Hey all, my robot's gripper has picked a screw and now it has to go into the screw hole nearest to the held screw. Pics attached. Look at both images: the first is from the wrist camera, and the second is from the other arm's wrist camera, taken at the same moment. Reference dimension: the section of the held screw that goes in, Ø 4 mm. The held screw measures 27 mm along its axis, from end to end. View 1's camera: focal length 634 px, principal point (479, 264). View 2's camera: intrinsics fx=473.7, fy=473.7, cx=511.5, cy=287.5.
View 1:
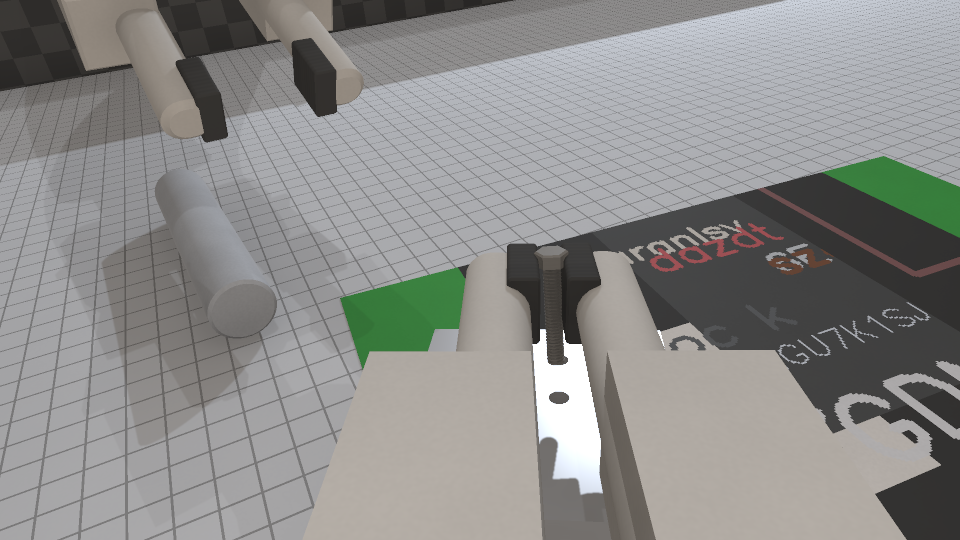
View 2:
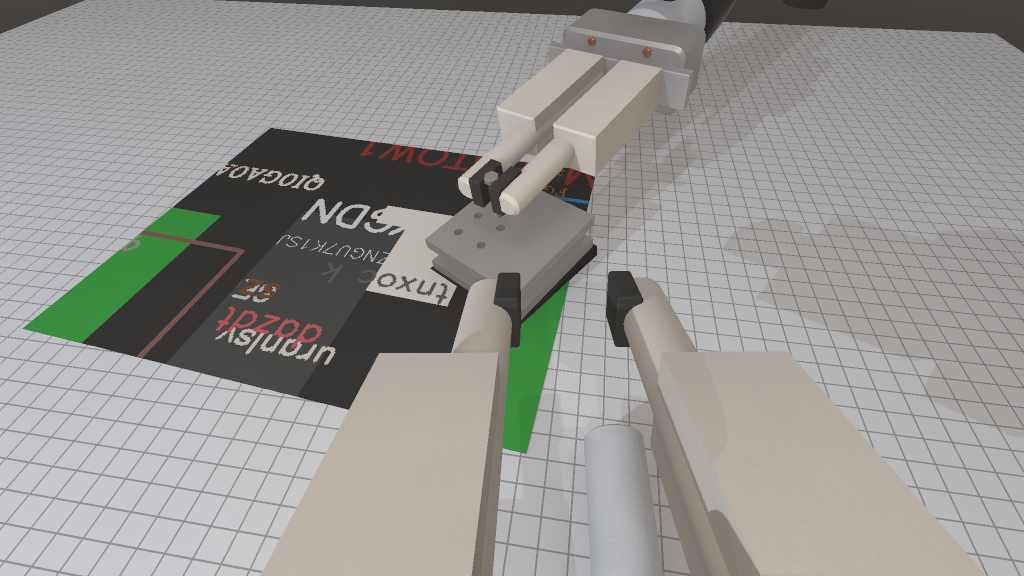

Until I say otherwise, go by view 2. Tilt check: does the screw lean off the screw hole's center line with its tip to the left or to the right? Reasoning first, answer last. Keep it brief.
Tip at (498, 215)
20 mm back along its center line: (493, 186)
If it were straight, that would be at (494, 184)
The difference has a component of 1.3 px to the left
At about 2.14 px/mm, that's 1.3 / 2.14 = 0.6 mm
Its tail end leans asin(0.6 / 20) = 2° that way, so its tip points to the right
Final answer: Right
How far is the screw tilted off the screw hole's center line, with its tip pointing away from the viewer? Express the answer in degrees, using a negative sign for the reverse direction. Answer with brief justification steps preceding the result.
If it were straight, the screw would be seen about 47° from end-on
It's seen about 43° from end-on
Its tail end leans 47 - 43 = 4° toward the viewer, so its tip points away from the viewer
Final answer: 4
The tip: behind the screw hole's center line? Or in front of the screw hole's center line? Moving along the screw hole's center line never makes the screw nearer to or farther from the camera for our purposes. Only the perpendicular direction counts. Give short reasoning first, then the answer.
View 2: tip at (498, 215), screw hole at (500, 228)
View 1: tip at (555, 361), screw hole at (559, 397)
Let g be the gap along the axis, d the offset away from view 2's camera, and s the offset to the right in view 2
s ≈ -0.1 mm
In view 2 it looks 6.2 mm out along the axis: 0.72 g + 0.7 d = 6.2
In view 1 it looks 8.0 mm out along the axis: 0.79 g - 0.42 d - 0.45 s = 8.0
Solving: g = 9.6 mm, d = -1.0 mm
Final answer: In front
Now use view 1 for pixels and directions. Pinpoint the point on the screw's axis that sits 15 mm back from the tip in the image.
(553, 301)
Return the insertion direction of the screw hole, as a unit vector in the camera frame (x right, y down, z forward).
[0.06, 0.90, 0.44]
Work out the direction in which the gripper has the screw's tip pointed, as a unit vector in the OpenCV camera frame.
[0.08, 0.93, 0.37]
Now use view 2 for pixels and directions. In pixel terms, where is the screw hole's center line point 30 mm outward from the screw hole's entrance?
(494, 182)
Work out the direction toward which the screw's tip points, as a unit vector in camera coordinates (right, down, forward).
[0.11, 0.56, 0.82]
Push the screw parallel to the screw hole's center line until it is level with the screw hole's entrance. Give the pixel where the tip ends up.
(500, 229)
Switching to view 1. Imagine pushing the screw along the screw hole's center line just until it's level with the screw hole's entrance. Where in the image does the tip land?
(556, 395)
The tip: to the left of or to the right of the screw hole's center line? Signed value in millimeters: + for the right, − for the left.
-0.6
